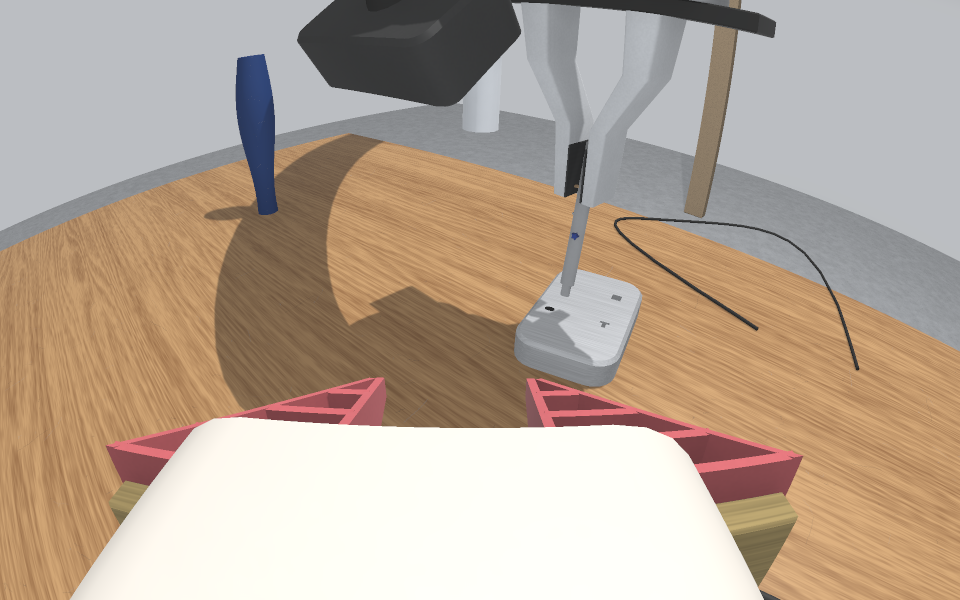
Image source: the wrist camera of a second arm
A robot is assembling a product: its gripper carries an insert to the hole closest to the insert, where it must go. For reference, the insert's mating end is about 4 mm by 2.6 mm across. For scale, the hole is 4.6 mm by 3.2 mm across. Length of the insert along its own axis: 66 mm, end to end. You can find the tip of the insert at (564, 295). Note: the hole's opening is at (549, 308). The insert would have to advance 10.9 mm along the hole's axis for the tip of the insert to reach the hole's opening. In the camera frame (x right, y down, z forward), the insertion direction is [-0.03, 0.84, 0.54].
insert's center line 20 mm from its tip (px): (573, 251)
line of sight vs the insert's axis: 69 deg
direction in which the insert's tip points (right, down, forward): [-0.13, 0.91, 0.39]
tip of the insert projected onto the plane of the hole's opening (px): (561, 316)
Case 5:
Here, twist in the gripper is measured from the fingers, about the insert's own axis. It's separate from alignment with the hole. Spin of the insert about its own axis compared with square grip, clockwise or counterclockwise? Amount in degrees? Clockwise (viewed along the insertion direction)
Unclear from this view: probably between 6 deg clockwise and 43 deg counterclockwise. A closer look or another angle would help.
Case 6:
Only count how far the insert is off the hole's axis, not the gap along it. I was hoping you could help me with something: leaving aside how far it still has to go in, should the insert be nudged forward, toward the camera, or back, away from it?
back
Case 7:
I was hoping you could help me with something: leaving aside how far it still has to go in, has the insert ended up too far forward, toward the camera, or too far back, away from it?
forward
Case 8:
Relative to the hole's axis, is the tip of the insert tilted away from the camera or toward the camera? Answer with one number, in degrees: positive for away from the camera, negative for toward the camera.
-10
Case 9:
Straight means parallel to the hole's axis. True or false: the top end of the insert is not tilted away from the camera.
False
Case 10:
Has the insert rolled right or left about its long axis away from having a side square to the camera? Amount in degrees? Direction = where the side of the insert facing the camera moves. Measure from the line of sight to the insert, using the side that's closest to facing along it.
Unclear from this view: somewhere between 16 deg left and 32 deg right. I'd look again from closer, or from another side.
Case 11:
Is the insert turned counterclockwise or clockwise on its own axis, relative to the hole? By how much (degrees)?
Unclear from this view: somewhere between 8 deg clockwise and 40 deg counterclockwise. A closer look or another angle would help.
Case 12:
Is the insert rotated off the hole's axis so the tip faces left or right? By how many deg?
3 deg left
